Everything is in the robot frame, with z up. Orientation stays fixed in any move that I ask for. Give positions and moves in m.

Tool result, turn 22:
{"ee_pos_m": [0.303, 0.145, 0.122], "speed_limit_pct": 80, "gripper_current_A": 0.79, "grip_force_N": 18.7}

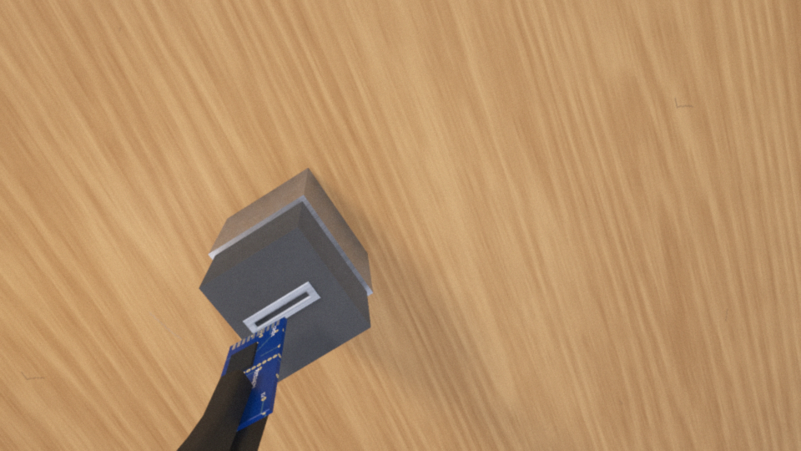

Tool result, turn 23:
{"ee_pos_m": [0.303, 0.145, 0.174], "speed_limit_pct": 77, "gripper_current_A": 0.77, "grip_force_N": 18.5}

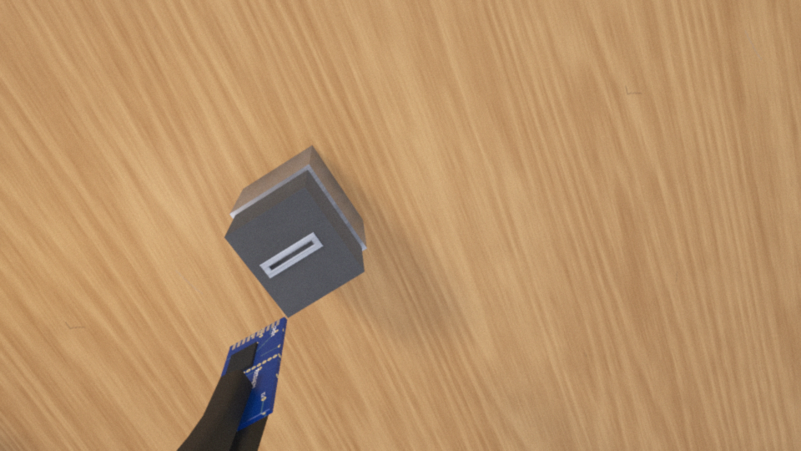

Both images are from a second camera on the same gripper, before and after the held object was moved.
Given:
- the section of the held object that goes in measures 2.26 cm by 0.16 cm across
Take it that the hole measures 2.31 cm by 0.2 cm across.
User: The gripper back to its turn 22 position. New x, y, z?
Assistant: [0.303, 0.145, 0.122]
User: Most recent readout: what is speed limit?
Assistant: 77%
